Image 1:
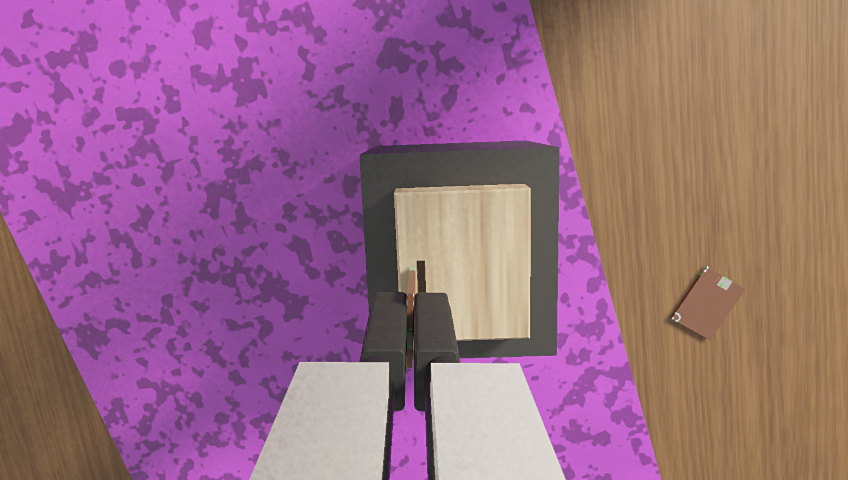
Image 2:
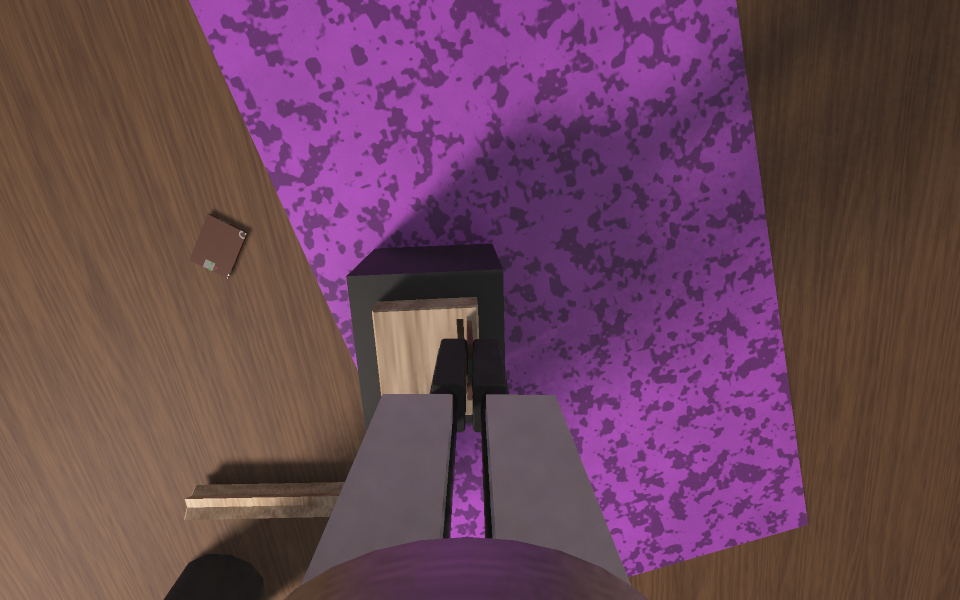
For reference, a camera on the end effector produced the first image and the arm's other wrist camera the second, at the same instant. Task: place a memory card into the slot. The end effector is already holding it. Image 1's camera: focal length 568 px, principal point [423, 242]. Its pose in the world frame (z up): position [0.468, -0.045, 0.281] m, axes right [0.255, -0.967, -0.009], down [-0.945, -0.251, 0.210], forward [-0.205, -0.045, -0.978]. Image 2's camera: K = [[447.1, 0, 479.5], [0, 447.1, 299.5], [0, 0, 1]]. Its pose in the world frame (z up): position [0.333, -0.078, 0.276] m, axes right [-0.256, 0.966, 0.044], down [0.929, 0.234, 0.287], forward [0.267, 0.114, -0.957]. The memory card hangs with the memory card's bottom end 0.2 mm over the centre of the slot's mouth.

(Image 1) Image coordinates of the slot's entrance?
[421, 294]
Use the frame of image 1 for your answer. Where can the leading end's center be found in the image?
[412, 298]
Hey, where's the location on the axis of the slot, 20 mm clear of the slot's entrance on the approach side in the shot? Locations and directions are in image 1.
[421, 313]
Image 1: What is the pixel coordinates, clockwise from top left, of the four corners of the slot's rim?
[416, 260], [424, 260], [427, 327], [419, 327]
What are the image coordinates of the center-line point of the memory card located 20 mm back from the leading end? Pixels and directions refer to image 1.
[410, 317]
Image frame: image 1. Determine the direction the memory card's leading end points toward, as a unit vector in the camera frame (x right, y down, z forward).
[0.00, -0.21, 0.98]
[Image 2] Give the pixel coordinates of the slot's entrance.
[461, 344]
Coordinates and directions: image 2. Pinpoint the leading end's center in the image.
[468, 341]
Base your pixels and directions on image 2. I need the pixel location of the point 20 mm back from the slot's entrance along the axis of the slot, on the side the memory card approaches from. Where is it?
[461, 363]
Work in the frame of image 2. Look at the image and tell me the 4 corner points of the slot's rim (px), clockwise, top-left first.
[456, 319], [463, 318], [465, 369], [459, 370]
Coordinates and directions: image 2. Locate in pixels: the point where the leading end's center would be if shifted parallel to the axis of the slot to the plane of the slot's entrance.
[468, 341]
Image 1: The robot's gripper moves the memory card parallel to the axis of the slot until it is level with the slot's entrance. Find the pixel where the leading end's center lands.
[412, 298]
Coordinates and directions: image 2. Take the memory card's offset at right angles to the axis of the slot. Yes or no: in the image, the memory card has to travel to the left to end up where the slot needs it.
Yes
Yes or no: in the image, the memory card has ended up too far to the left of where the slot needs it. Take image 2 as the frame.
No
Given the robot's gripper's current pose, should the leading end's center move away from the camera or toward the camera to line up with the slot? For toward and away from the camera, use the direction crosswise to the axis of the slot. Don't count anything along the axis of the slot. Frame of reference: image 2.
away
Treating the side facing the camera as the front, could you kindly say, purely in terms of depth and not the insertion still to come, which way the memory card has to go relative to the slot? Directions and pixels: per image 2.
Toward the back
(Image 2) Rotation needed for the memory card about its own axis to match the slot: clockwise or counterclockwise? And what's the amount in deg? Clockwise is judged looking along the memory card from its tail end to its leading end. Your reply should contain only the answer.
3 degrees counterclockwise
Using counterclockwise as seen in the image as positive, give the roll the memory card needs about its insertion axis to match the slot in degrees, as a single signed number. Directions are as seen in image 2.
3
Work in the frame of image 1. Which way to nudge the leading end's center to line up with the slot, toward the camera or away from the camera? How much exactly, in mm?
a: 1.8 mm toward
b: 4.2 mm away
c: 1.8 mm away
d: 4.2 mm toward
a
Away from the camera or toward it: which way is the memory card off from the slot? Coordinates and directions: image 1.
away
